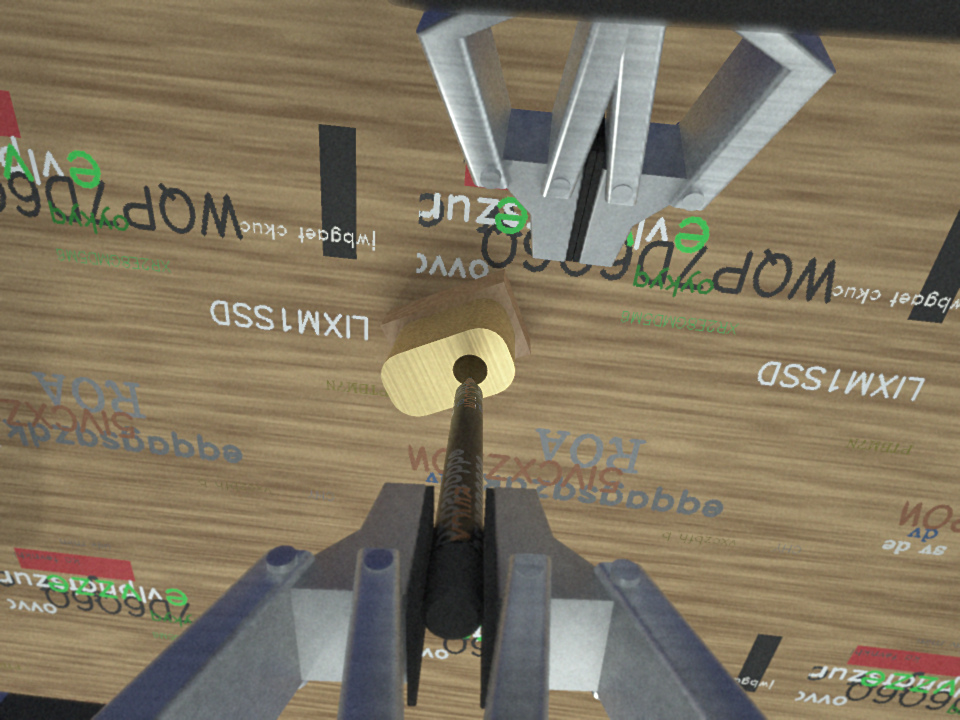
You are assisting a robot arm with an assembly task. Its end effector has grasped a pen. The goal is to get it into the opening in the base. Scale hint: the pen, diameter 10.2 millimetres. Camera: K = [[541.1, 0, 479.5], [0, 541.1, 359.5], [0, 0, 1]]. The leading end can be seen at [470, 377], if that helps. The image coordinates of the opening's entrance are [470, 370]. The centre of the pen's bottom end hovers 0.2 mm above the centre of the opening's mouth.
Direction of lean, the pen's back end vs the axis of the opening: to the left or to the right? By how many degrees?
Right, 1°
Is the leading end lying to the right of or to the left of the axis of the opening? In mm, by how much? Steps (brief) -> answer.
Leading end at [470, 377], opening at [470, 370]
Gap along the axis ≈ 0.2 mm
Pushed straight in, it lands at [470, 377]
Its miss has a component of 1.3 px to the right
Scale that way ≈ 2.43 px/mm
Offset = 1.3 / 2.43 = 0.5 mm
Answer: Right, 0.5 mm
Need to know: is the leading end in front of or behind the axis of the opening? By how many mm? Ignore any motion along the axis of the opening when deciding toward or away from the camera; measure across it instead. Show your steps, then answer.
Leading end at [470, 377], opening at [470, 370]
Gap along the axis ≈ 0.2 mm
Pushed straight in, it lands at [470, 377]
Its miss has a component of 6.8 px away from the viewer
Scale that way ≈ 2.15 px/mm
Offset = 6.8 / 2.15 = 3.2 mm
Answer: Behind, 3.2 mm
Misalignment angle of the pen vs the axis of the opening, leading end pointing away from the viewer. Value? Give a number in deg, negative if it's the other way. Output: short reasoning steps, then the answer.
If it were straight, the pen would be seen about 28° from end-on
It's seen about 16° from end-on
Its back end leans 28 - 16 = 12° toward the viewer, so its leading end points away from the viewer
Answer: 12
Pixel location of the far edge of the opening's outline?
[467, 385]
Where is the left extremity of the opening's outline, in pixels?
[452, 367]
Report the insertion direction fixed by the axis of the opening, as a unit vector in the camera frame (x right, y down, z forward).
[0.06, -0.43, 0.90]
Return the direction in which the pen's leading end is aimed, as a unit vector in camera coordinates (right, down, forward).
[0.00, -0.24, 0.97]
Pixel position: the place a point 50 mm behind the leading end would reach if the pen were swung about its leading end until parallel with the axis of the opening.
[459, 447]
